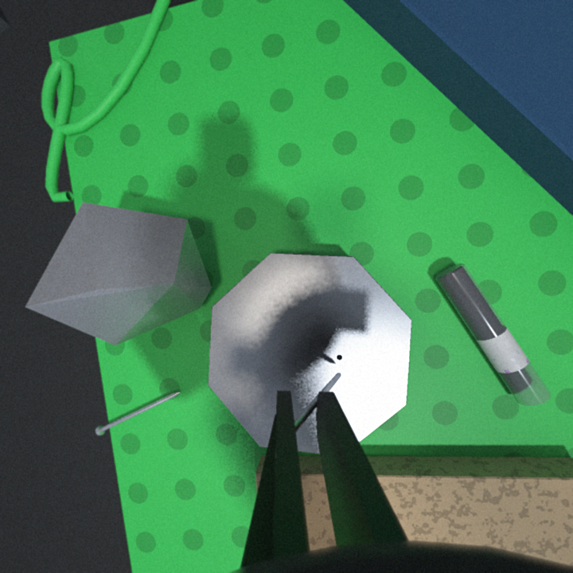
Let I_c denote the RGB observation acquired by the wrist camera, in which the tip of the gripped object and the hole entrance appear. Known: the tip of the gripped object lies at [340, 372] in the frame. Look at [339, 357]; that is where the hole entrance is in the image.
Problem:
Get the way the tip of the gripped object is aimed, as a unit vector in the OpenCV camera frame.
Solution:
[0.45, -0.06, 0.89]

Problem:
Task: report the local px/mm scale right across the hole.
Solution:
1.9

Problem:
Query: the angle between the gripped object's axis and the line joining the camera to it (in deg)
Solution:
24

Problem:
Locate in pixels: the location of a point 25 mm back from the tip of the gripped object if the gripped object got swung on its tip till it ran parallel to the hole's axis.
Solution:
[346, 390]

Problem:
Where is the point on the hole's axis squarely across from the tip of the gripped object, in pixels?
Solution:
[340, 360]

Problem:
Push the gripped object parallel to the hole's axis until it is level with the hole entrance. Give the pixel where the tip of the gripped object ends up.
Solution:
[339, 368]

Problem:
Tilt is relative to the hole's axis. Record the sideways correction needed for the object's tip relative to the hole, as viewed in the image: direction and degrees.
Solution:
Left, 20°

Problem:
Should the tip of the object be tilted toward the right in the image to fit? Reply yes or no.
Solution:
no

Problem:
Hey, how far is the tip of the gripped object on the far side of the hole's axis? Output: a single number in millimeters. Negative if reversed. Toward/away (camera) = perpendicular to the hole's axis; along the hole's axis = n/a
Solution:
5.9

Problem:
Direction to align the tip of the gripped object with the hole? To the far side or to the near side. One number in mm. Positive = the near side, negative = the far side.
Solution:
5.9
